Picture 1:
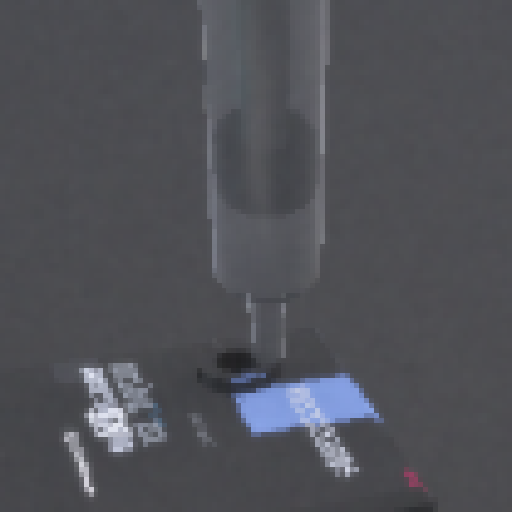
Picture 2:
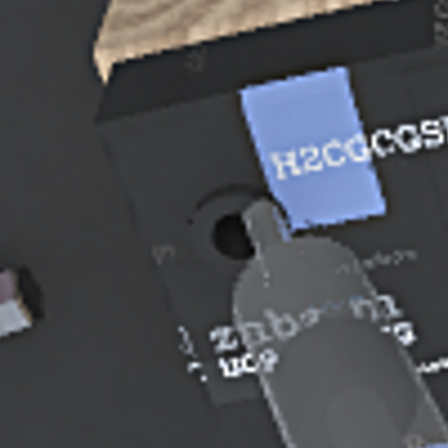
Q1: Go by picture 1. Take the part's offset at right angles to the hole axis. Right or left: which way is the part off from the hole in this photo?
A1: It's off to the right.
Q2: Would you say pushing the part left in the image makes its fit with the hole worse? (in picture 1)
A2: No
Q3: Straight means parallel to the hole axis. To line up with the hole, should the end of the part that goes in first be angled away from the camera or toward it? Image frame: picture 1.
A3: toward
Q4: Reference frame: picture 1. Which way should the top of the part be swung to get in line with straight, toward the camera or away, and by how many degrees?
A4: Away from the camera, 17°
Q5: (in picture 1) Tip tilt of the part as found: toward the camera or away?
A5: As found, the tip is tilted 17° away from the camera.
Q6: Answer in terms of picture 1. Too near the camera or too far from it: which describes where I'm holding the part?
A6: Too near the camera.
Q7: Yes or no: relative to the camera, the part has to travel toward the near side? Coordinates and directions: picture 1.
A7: No
